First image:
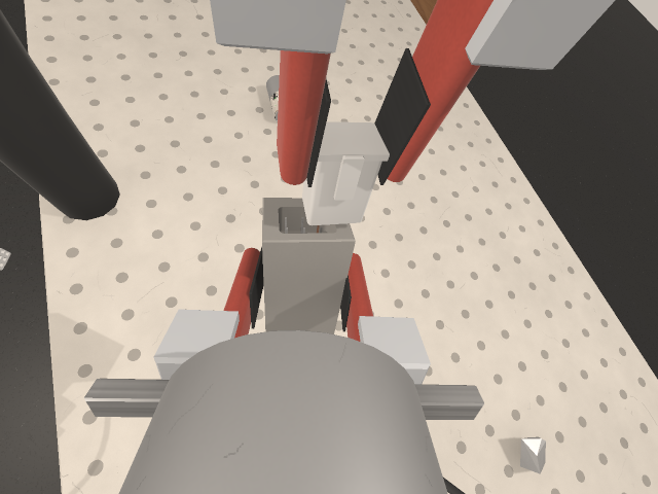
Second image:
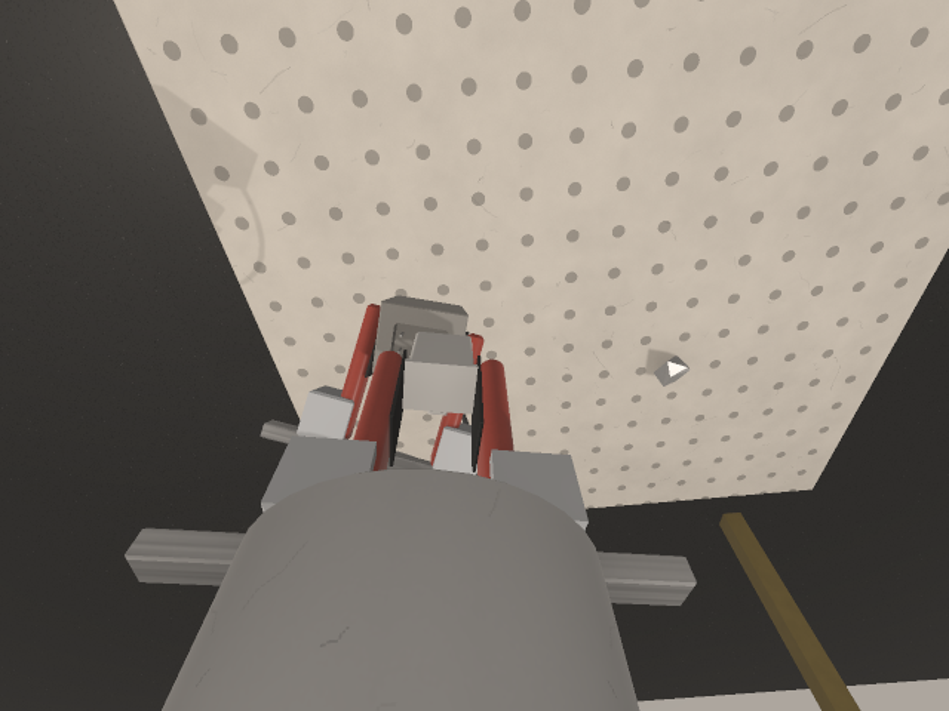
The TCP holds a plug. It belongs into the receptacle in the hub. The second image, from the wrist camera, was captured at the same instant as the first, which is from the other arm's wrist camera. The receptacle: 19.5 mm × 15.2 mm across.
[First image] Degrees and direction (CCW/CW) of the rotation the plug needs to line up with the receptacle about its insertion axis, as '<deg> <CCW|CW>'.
4 CW
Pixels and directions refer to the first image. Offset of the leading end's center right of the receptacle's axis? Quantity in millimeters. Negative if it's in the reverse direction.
8
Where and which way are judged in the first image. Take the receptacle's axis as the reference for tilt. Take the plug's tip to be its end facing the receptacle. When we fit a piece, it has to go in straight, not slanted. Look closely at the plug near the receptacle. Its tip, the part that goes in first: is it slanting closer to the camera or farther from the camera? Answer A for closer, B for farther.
B
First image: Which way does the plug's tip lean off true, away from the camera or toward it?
Away
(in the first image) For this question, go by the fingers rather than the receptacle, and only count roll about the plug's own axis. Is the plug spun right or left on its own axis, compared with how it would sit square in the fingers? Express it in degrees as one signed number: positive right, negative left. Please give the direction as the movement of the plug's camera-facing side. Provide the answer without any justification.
0
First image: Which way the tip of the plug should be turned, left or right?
It should be turned to the right.
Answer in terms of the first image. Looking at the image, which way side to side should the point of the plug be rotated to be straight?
Right
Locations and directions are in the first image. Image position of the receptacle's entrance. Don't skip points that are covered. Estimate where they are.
(306, 219)
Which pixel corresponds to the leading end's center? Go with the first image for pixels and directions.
(331, 208)
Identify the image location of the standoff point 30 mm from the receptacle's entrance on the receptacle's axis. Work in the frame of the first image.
(313, 135)
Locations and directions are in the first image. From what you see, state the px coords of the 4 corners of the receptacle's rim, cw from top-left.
(278, 206), (330, 207), (337, 233), (279, 233)
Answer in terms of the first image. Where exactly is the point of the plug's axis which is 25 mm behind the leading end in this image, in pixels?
(344, 147)
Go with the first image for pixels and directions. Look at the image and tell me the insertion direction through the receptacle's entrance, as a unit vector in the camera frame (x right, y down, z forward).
[-0.12, 0.74, 0.66]
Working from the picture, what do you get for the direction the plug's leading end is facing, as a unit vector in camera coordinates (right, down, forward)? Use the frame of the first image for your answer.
[-0.14, 0.59, 0.79]
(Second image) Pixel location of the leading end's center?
(442, 353)
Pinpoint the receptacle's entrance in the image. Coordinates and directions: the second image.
(419, 347)
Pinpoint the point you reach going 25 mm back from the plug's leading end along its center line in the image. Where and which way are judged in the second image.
(440, 383)
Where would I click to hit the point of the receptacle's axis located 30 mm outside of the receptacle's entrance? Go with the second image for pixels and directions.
(413, 363)
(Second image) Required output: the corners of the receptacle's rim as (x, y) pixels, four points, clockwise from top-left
(394, 322), (450, 331), (443, 372), (388, 364)
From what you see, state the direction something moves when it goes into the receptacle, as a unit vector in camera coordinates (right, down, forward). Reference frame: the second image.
[-0.07, -0.17, 0.98]
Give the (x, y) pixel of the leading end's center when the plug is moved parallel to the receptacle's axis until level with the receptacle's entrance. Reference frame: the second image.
(442, 351)
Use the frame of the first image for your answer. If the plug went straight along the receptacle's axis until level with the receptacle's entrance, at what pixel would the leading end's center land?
(329, 219)
